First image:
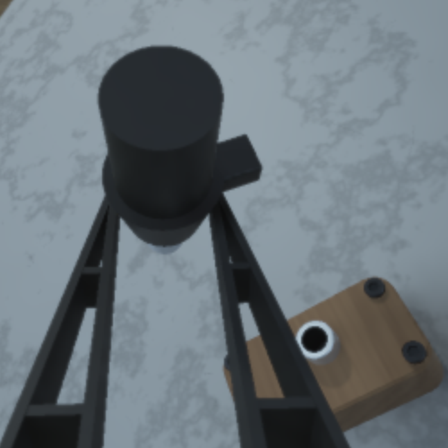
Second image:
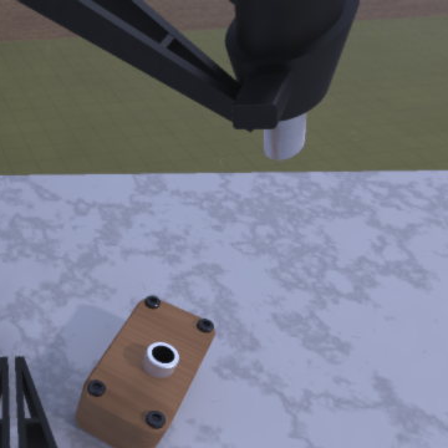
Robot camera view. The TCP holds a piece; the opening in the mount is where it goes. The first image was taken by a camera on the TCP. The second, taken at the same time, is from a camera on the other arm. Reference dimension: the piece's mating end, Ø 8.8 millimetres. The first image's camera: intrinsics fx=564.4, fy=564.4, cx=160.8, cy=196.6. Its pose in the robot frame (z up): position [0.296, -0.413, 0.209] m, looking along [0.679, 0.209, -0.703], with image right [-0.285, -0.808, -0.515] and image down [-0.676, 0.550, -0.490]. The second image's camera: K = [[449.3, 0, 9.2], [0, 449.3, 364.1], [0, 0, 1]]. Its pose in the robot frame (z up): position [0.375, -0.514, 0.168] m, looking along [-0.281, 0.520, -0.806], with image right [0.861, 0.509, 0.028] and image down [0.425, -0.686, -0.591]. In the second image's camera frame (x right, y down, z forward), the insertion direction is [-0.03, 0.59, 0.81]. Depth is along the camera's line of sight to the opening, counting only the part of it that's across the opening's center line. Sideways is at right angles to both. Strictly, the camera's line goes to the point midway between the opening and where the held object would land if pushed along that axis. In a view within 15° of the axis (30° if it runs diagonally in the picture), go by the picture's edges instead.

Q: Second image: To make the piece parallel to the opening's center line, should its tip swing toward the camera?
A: Yes
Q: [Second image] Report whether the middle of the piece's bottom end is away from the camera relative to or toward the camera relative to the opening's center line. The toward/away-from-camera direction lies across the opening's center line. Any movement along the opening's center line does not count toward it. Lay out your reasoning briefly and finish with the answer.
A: The second image: tip at (283, 146), opening at (163, 354)
The first image: tip at (165, 237), opening at (314, 339)
Let g be the gap along the axis, d the offset away from the second image's camera, and s the offset to the right in the second image
s ≈ 3.6 mm
In the second image it looks 60.2 mm out along the axis: 0.67 g + 0.74 d - 0.01 s = 60.2
In the first image it looks 7.0 mm across the axis (down is positive): 0.95 d - 0.3 s = 7.0
Solving: g = 80.5 mm, d = 8.5 mm
So: Away
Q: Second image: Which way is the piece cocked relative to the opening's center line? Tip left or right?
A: Right
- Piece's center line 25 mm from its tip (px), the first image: (163, 191)
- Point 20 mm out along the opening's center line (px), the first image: (292, 318)
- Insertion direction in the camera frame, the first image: [0.52, 0.49, 0.70]
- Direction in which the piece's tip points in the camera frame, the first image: [0.02, 0.42, 0.91]
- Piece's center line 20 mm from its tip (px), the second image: (286, 77)
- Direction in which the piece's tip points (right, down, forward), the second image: [0.47, 0.36, 0.81]
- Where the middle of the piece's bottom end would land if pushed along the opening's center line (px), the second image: (179, 343)
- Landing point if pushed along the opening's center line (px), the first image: (287, 342)
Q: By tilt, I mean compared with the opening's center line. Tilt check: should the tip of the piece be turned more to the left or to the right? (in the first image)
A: right
